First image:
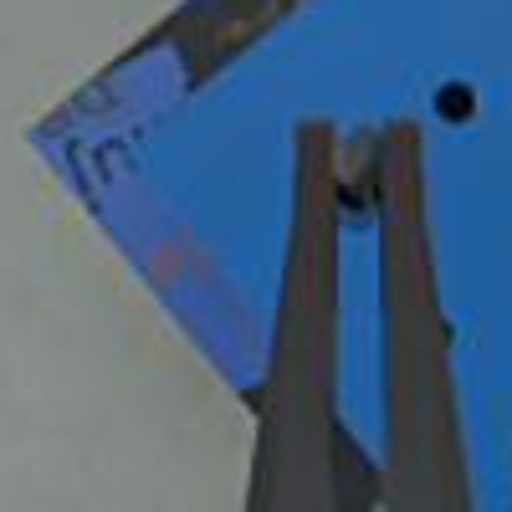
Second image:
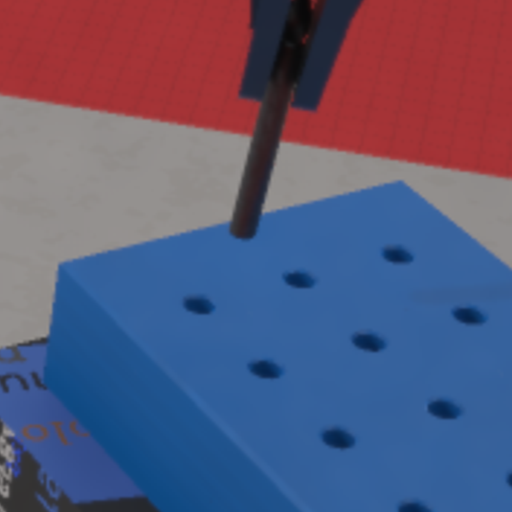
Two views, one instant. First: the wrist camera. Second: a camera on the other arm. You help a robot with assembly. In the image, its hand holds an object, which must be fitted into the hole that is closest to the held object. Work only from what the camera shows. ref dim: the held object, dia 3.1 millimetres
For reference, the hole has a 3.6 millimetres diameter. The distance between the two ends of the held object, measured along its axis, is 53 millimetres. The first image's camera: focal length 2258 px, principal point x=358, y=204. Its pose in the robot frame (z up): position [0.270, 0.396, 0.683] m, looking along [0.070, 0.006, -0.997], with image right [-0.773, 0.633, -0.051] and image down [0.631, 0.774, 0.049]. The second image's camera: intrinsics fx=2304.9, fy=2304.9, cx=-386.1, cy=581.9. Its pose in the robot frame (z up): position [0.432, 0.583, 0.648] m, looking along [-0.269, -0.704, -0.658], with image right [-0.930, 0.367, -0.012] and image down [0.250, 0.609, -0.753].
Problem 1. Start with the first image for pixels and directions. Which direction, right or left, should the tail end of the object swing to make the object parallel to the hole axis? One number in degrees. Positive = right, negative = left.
-2.9
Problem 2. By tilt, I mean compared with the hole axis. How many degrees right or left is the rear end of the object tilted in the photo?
2.9° right.
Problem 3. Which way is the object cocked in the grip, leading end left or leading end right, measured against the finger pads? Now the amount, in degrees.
0.0°
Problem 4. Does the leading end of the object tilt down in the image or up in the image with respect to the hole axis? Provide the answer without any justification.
down
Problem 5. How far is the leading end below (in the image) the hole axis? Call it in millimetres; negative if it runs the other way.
0.0
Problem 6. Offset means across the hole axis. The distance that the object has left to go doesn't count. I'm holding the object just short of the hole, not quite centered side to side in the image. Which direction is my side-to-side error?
Rightward.
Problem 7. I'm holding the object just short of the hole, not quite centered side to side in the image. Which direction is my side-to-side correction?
Leftward.
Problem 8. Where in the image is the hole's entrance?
x=326, y=207
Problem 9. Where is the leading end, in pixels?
x=358, y=213
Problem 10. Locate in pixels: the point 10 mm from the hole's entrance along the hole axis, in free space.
x=318, y=213
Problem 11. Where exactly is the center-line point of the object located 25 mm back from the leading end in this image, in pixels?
x=358, y=188
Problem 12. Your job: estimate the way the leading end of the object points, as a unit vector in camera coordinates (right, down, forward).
[0.00, 0.07, 1.00]
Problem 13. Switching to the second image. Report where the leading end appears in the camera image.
x=241, y=234
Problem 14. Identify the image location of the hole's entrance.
x=200, y=303
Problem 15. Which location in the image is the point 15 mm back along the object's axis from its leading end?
x=272, y=114
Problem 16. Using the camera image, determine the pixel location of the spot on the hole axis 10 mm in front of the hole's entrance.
x=213, y=232
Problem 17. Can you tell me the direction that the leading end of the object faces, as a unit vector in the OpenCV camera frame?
[-0.07, 0.81, 0.58]
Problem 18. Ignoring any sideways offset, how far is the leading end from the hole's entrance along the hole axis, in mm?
10.2 mm
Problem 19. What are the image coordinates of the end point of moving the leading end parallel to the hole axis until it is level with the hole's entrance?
x=227, y=308
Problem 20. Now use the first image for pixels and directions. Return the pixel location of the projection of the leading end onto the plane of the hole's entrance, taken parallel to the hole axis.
x=364, y=207
